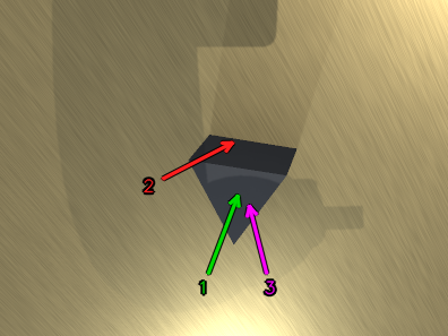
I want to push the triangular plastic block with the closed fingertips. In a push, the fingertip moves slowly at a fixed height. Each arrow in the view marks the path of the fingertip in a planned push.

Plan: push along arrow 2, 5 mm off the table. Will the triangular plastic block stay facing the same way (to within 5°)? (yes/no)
no
